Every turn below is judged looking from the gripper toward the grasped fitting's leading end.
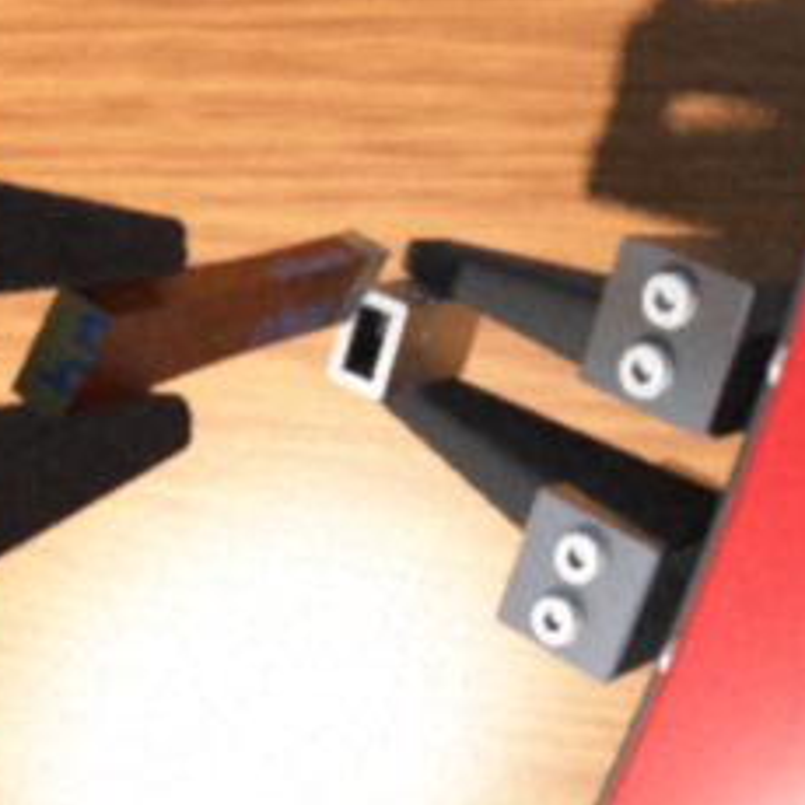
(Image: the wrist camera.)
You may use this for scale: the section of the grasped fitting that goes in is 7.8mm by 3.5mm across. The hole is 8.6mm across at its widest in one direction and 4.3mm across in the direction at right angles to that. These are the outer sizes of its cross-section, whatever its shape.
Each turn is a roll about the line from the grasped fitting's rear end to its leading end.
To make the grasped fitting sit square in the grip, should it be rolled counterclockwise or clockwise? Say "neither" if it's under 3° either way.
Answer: Counterclockwise

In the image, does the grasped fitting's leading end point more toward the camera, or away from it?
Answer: Away
